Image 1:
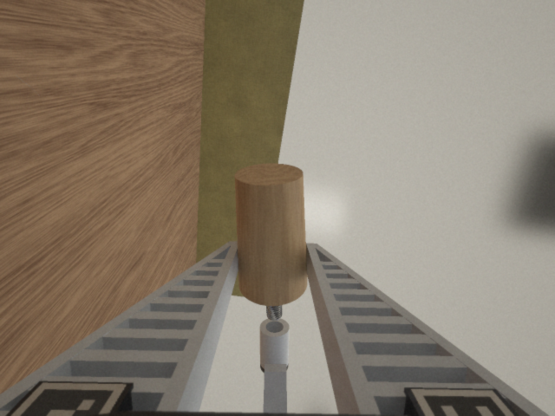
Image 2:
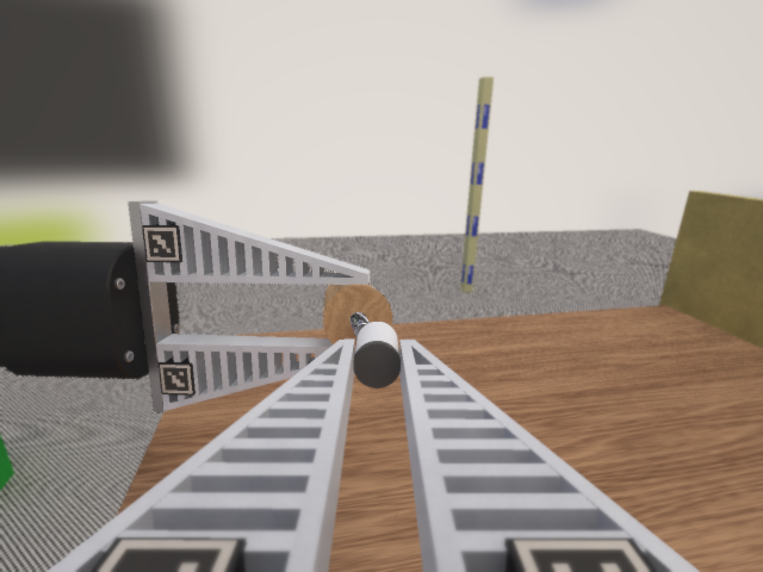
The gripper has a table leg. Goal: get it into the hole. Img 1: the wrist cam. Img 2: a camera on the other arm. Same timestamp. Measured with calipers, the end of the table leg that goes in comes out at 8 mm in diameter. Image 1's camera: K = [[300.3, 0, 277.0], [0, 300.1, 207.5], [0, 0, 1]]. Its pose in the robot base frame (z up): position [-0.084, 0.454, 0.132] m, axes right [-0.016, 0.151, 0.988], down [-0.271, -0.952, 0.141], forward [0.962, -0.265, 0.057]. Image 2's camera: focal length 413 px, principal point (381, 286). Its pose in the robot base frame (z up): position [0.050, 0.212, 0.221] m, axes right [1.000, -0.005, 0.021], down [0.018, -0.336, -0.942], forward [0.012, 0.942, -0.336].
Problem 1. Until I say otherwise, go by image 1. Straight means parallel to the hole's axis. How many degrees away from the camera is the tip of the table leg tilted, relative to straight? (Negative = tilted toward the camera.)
9°
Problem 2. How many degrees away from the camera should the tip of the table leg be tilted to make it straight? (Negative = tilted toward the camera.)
-9°
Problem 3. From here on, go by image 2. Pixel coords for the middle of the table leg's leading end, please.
(364, 332)
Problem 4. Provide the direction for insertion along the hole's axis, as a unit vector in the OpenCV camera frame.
[0.01, 0.20, -0.98]
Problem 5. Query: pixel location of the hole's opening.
(377, 340)
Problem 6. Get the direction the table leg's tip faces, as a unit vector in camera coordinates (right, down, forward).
[0.17, 0.16, -0.97]
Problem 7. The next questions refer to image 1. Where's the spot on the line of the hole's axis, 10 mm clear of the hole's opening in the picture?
(274, 310)
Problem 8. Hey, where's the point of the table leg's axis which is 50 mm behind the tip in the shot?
(271, 226)
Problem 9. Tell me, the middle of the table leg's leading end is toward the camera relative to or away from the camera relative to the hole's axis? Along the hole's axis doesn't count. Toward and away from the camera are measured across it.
toward
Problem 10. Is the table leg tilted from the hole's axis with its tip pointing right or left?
right
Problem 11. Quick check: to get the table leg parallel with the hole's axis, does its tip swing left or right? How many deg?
left, 2°
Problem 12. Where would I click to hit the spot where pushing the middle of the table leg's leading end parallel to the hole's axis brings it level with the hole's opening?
(274, 333)
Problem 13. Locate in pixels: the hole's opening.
(274, 326)
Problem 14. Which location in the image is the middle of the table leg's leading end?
(274, 315)
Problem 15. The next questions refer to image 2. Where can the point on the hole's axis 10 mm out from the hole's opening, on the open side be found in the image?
(377, 332)
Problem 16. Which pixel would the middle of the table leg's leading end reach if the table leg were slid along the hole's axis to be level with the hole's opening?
(363, 341)
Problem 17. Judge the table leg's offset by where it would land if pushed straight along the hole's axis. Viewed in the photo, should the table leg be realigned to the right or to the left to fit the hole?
Right
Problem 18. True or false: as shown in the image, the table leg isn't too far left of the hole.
False
